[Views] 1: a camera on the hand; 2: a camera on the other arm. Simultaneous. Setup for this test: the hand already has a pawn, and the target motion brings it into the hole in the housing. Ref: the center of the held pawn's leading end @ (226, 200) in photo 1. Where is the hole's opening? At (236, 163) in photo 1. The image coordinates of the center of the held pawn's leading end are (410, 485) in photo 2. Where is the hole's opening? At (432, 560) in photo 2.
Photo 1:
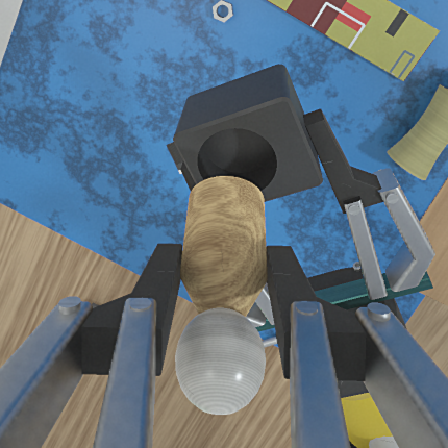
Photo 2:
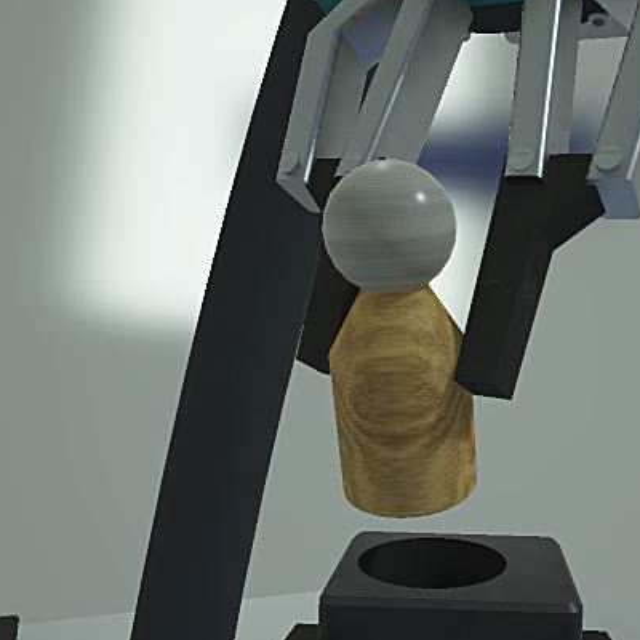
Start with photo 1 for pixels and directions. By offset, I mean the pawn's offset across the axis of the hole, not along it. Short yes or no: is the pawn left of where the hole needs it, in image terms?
Yes

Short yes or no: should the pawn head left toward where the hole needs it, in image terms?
No

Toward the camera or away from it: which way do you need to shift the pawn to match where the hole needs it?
Toward

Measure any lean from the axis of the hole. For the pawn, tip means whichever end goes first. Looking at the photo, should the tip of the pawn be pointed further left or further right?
It should be pointed further right.

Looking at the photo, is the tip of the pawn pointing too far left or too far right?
It's pointing too far left.

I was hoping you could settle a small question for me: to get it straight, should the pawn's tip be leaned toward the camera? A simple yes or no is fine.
No

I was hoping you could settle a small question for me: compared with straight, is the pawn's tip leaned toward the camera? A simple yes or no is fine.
Yes
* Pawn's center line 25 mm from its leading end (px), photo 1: (223, 270)
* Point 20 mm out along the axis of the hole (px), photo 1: (234, 198)
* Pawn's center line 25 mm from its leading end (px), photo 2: (400, 359)
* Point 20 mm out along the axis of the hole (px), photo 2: (434, 458)
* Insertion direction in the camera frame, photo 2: [-0.02, 1.00, 0.05]
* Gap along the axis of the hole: 15 mm
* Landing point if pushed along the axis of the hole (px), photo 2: (409, 564)
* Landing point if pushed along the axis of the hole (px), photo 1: (229, 173)
